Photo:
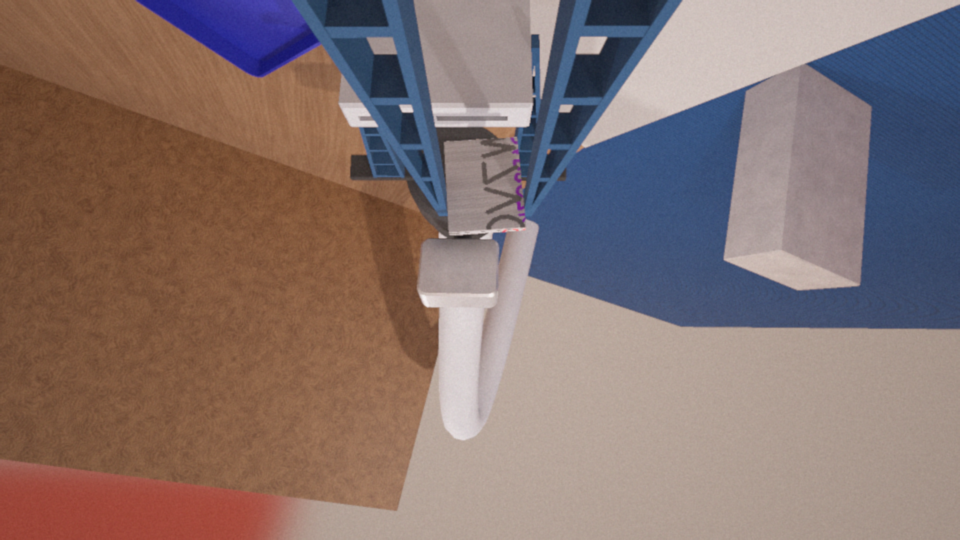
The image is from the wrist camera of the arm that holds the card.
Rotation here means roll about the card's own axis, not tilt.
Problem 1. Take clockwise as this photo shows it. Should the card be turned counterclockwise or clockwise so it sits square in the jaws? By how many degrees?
0.0 degrees
